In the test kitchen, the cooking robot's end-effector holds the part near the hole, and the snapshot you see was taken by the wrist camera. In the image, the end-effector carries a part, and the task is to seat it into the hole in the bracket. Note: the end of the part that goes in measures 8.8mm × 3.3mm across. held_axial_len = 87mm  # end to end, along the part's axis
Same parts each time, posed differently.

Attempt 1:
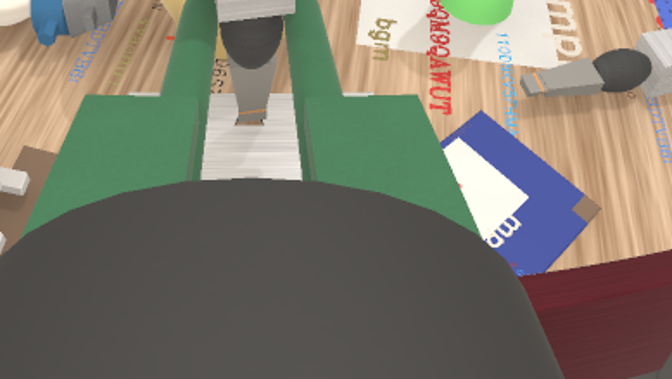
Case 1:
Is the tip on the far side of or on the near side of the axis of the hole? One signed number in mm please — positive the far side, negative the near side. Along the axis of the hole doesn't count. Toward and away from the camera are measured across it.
-1.2
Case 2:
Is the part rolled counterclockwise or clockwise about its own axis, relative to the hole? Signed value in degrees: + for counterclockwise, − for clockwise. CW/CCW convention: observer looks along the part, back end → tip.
9
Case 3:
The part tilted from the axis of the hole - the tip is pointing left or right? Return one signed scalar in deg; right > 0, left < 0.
0
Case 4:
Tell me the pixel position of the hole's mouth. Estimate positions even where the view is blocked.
(249, 120)

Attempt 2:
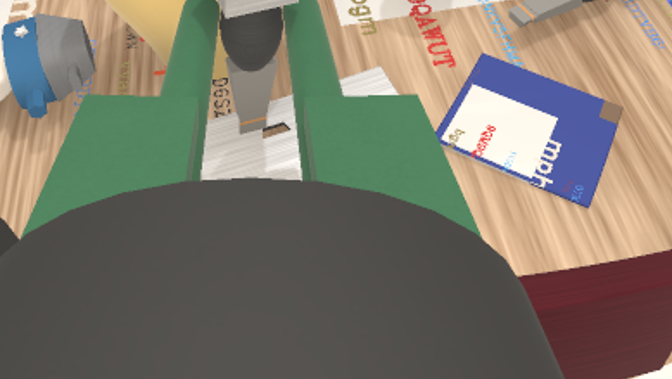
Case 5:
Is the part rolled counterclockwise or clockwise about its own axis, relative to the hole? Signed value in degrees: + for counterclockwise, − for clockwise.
1
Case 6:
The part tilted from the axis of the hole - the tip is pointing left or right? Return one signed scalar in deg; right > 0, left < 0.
-6
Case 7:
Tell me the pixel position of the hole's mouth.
(275, 129)

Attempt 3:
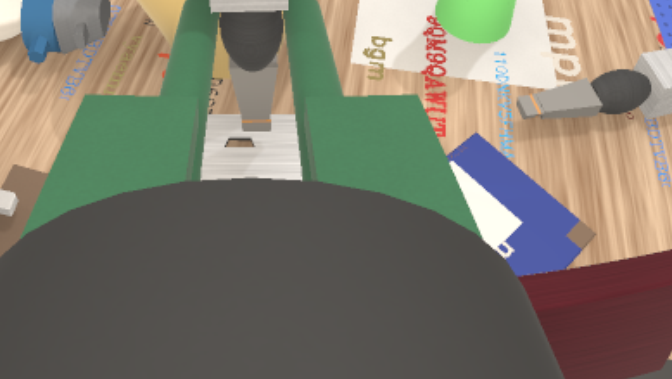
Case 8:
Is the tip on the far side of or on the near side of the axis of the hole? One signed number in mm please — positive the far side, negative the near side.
1.0
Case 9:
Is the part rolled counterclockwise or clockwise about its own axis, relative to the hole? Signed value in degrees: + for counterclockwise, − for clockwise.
1
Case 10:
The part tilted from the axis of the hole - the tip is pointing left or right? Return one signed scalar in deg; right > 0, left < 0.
2
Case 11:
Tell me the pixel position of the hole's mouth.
(239, 142)

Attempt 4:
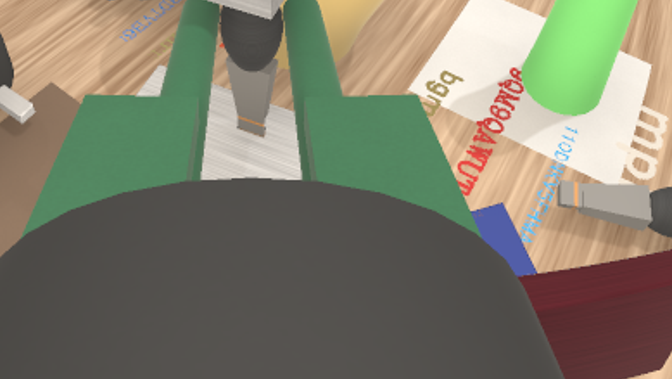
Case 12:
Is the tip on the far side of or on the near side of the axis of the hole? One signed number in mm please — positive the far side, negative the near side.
0.0
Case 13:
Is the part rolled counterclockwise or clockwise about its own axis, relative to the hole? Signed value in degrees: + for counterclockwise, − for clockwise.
0
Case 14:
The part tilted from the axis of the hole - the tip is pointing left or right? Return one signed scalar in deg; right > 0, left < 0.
0
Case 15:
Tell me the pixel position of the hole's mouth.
(252, 128)

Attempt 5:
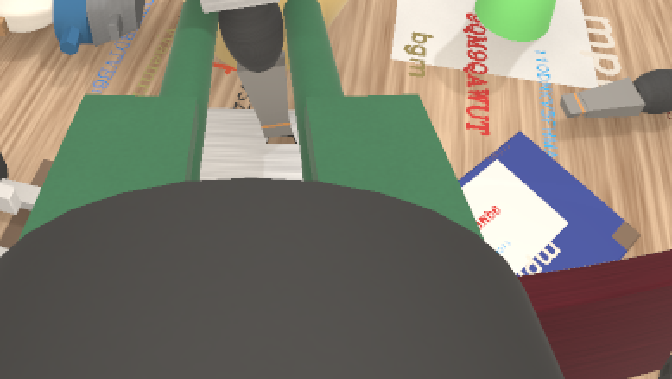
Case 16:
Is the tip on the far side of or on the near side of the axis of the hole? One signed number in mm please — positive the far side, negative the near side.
1.3
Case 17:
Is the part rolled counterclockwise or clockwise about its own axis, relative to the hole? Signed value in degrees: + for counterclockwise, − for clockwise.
2
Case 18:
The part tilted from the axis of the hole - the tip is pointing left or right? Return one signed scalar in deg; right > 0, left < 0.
11
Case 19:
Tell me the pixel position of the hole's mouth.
(281, 138)

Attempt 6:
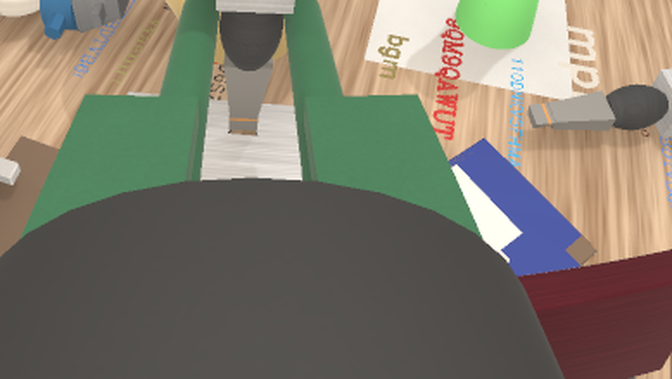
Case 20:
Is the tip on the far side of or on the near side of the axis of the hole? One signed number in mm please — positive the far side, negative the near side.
-1.7
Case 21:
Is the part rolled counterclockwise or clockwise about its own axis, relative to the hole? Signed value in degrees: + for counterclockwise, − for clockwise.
6
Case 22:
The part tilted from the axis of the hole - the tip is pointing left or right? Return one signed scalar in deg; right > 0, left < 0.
-3
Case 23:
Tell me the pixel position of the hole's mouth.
(243, 129)
